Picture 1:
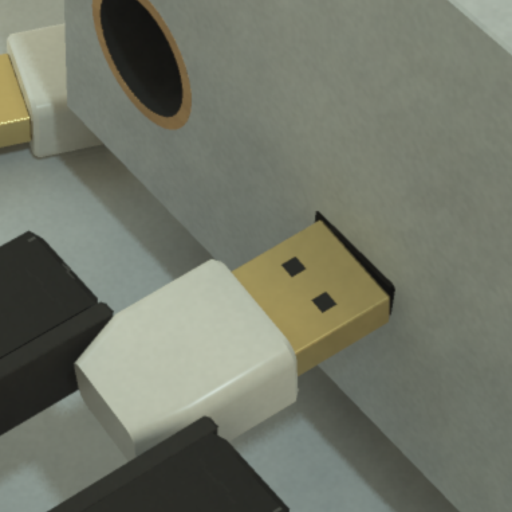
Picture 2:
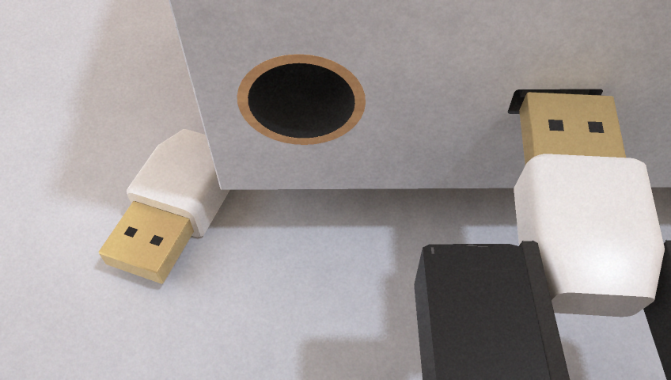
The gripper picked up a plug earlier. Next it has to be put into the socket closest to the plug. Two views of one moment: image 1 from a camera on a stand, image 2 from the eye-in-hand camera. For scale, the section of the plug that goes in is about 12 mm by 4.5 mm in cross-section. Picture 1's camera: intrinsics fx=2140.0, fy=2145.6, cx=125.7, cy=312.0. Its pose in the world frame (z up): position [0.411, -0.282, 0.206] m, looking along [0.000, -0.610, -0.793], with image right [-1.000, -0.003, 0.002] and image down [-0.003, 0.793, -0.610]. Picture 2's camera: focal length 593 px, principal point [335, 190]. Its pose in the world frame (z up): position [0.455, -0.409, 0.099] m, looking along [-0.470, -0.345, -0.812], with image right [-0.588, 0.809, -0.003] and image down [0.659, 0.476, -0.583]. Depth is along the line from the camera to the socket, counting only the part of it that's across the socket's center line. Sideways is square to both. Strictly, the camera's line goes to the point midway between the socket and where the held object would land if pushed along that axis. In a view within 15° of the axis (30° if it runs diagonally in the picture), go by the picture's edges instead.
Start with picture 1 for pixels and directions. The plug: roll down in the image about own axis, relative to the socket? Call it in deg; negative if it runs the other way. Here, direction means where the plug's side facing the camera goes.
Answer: 0.0
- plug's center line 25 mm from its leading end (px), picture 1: [148, 392]
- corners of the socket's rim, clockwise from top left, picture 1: [316, 208], [395, 286], [390, 317], [312, 239]
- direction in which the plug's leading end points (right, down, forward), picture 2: [0.06, -0.87, 0.49]
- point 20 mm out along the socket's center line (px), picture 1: [197, 355]
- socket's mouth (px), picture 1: [353, 262]
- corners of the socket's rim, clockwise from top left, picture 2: [515, 89], [604, 89], [591, 113], [506, 114]
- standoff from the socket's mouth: 0.8 mm
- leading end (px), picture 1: [355, 269]
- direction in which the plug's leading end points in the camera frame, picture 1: [0.84, -0.49, 0.24]

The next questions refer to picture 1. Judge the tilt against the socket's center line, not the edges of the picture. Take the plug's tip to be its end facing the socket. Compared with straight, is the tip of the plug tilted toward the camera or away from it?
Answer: The tip is tilted 7.4° toward the camera.

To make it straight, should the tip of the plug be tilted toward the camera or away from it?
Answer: The tip should be tilted 7.4° away from the camera.
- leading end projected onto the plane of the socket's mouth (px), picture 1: [361, 266]
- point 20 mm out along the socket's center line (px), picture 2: [589, 218]

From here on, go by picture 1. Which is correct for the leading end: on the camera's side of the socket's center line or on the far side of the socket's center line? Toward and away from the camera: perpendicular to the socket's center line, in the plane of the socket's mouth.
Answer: camera's side
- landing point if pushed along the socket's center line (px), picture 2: [563, 98]
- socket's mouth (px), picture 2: [554, 101]
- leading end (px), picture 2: [565, 102]

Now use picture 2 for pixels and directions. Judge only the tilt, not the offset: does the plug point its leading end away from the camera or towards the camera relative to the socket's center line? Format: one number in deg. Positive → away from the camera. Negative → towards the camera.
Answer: -3.8

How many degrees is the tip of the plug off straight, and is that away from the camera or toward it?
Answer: 3.8°, toward the camera
